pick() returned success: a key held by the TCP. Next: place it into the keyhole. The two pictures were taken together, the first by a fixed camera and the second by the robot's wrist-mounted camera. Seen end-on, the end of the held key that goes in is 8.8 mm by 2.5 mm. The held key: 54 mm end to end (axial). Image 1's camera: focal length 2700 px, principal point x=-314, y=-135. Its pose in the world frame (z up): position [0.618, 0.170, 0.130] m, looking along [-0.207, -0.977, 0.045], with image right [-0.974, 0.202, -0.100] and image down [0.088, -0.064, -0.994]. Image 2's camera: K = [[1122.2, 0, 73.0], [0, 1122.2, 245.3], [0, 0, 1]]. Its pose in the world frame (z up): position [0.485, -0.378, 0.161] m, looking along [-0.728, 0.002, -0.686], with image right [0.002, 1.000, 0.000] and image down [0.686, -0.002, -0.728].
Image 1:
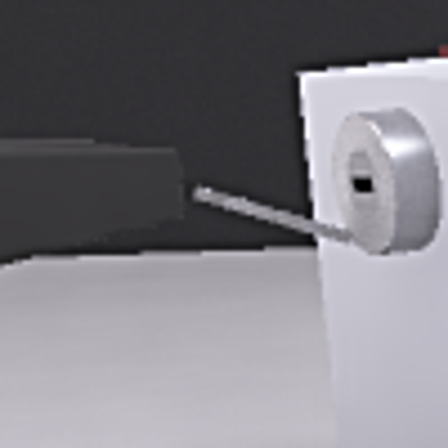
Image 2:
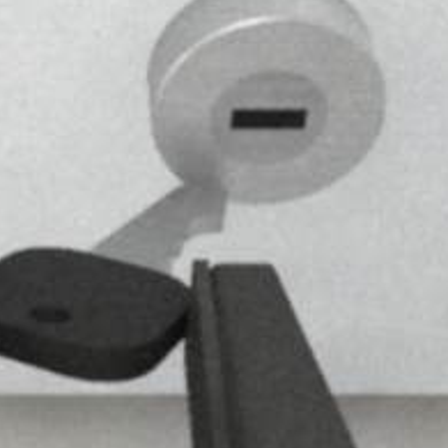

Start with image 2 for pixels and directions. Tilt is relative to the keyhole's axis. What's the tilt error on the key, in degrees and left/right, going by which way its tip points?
20° right
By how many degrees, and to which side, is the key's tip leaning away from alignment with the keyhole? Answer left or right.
20 degrees, right
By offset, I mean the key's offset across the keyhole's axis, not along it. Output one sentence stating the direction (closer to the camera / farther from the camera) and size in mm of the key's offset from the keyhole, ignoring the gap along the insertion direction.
The key is 10 mm farther from the camera.
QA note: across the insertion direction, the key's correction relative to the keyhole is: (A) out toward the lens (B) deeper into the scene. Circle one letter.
A
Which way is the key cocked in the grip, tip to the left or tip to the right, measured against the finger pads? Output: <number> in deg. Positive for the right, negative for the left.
26
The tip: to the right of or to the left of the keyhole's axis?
Left
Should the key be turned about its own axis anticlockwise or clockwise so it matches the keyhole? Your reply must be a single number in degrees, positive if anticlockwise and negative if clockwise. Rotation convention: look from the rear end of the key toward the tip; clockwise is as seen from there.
0
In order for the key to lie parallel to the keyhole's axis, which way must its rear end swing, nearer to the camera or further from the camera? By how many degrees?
Further, 29 degrees
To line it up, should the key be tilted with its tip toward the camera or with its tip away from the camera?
Tilt it 29° with its tip toward the camera.
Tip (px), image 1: x=352, y=239
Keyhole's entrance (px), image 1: x=362, y=184
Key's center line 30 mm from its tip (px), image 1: x=211, y=196
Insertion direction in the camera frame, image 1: [0.97, -0.09, 0.21]
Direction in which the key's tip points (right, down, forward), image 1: [0.93, 0.26, -0.27]
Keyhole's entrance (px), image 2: x=268, y=119
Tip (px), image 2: x=217, y=195
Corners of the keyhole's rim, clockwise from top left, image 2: x=232, y=108, x=308, y=108, x=304, y=129, x=229, y=129
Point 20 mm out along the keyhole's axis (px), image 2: x=290, y=225
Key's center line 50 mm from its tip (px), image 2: x=47, y=331
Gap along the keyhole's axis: 0.001 m
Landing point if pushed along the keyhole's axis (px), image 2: x=216, y=189
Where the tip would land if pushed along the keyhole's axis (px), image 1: x=357, y=238
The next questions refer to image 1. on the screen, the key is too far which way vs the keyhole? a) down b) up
a
